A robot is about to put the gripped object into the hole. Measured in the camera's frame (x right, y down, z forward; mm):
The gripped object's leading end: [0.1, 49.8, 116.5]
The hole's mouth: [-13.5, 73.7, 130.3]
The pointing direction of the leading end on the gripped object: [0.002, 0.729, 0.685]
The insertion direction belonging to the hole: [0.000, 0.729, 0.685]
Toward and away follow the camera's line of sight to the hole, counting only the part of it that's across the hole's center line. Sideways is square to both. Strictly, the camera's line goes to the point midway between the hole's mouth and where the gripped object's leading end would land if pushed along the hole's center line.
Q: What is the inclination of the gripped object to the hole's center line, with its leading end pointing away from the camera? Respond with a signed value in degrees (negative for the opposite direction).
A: 0
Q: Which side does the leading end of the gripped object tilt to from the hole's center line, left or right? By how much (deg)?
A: 0 degrees
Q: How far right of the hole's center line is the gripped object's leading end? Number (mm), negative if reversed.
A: +14.4
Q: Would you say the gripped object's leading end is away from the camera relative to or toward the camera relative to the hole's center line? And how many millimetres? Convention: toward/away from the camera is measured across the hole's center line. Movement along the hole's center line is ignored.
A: Away, 4.4 mm
